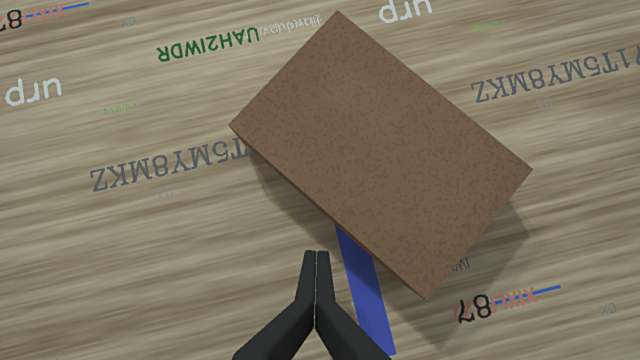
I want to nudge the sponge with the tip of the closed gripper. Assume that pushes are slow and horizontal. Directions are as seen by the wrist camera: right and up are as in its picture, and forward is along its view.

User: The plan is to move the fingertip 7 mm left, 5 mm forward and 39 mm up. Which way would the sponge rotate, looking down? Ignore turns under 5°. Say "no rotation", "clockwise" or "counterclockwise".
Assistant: clockwise
